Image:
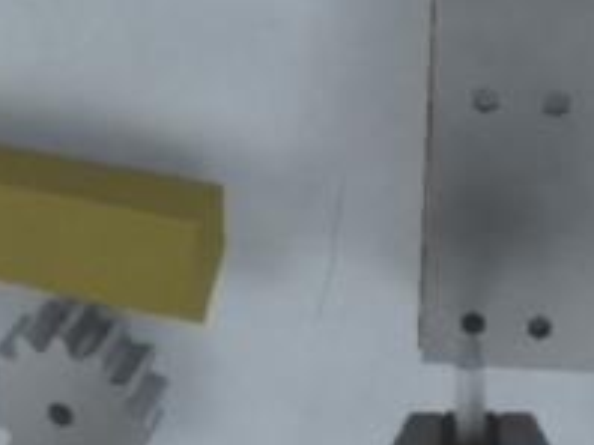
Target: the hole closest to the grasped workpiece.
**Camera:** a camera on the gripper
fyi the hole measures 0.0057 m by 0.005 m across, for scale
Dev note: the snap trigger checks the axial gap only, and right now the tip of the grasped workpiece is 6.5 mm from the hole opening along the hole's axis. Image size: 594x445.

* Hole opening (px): (473, 323)
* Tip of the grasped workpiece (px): (470, 346)
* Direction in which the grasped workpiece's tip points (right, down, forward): [0.03, -0.25, 0.97]
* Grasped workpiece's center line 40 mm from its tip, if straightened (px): (461, 434)
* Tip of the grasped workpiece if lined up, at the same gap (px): (471, 335)
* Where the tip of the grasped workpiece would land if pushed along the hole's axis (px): (471, 334)
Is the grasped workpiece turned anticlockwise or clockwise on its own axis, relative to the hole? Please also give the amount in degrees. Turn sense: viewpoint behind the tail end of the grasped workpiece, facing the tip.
Unclear from this view: probably between 18.0° clockwise and 13.0° anticlockwise. A closer look or another angle would help.
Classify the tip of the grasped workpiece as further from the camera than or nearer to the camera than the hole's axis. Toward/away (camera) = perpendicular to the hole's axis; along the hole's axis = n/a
Further
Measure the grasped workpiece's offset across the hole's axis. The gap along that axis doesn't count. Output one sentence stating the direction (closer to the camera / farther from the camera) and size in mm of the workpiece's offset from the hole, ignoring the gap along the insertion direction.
The workpiece is 2.4 mm farther from the camera.
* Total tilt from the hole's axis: 2.3°
